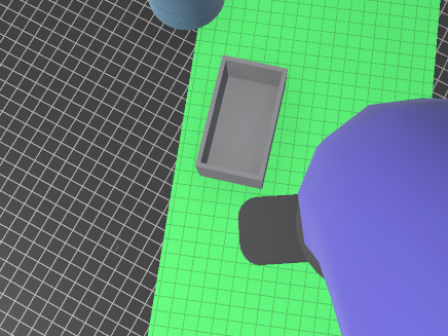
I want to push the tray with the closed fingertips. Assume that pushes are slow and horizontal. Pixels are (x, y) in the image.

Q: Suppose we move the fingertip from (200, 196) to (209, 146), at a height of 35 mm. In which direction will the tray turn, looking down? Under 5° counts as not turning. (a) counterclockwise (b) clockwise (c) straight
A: b

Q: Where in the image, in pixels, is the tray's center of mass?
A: (242, 124)

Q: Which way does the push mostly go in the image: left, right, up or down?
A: up
